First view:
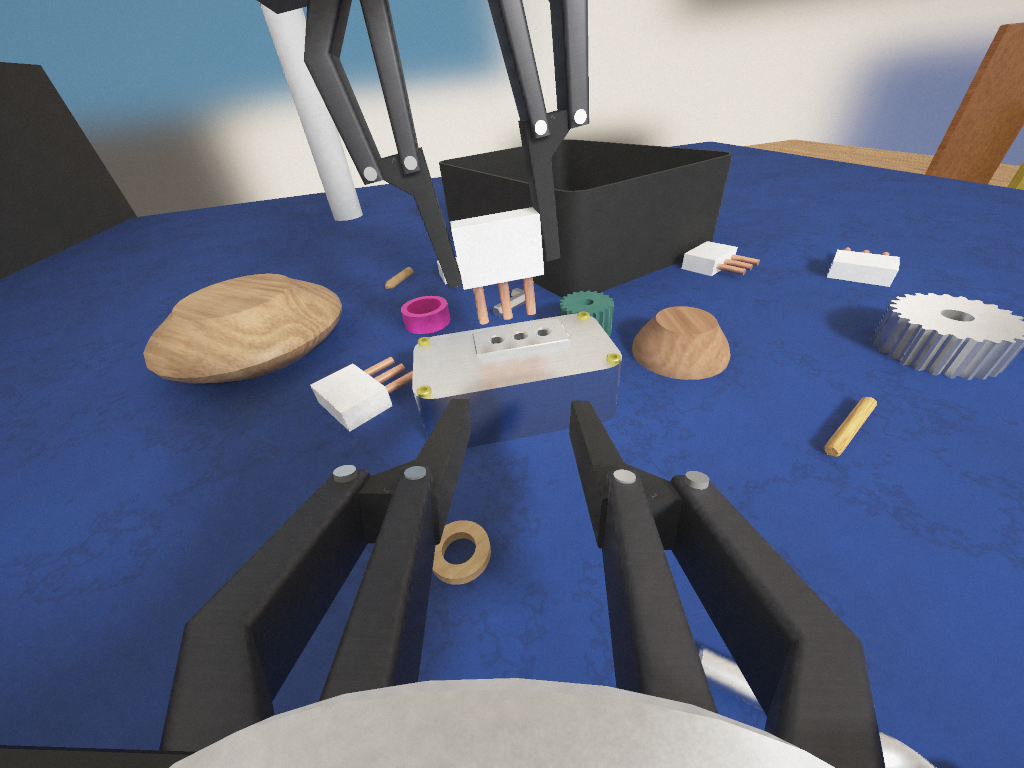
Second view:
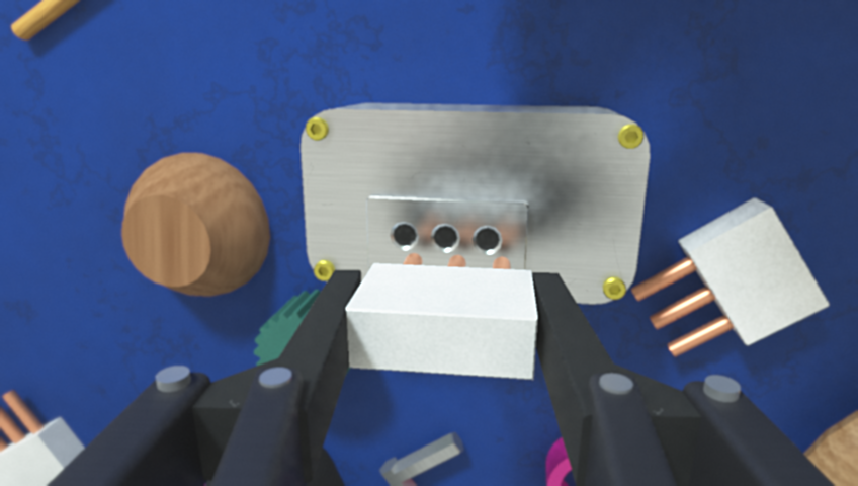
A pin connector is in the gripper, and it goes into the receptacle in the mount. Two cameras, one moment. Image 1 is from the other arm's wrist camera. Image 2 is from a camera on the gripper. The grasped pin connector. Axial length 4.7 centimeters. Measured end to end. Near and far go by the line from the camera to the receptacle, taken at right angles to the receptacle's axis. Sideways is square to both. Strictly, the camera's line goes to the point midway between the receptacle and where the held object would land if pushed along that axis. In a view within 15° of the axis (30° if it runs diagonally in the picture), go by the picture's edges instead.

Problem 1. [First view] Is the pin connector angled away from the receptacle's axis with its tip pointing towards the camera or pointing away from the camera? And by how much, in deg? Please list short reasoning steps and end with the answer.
If it were straight, the pin connector would be seen about 62° from end-on
It's seen about 63° from end-on
Its rear end leans 63 - 62 = 1° away from the camera, so its tip points towards the camera
Final answer: towards, 1°

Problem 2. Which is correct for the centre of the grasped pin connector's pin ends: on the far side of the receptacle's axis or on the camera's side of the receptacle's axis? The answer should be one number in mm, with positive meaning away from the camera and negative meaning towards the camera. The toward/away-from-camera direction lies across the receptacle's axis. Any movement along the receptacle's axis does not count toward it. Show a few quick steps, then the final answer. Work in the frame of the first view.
The first view: tip at (507, 317), receptacle at (519, 335)
The second view: tip at (457, 263), receptacle at (445, 237)
Let g be the gap along the axis, d the offset away from the first view's camera, and s the offset to the right in the first view
s ≈ -5.2 mm
In the first view it looks 9.3 mm out along the axis: 0.86 g + 0.51 d + 0.01 s = 9.3
In the second view it looks 4.7 mm out along the axis: 0.31 g + 0.92 d + 0.26 s = 4.7
Solving: g = 8.7 mm, d = 3.6 mm
Final answer: 3.6

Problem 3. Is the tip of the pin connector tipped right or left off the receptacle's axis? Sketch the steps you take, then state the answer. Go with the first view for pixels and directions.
Tip at (507, 317)
30 mm back along its center line: (499, 257)
If it were straight, that would be at (502, 257)
The difference has a component of 2.7 px left
At about 2.22 px/mm, that's 2.7 / 2.22 = 1.2 mm
Its rear end leans asin(1.2 / 30) = 2° that way, so its tip points right
Final answer: right
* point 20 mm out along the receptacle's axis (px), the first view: (517, 298)
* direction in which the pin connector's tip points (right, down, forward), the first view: [0.12, 0.79, 0.60]
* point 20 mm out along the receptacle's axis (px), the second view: (434, 259)
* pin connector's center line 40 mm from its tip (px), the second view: (443, 327)
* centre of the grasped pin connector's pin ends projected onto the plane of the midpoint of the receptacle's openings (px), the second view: (460, 253)
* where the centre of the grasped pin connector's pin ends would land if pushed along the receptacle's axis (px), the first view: (509, 332)
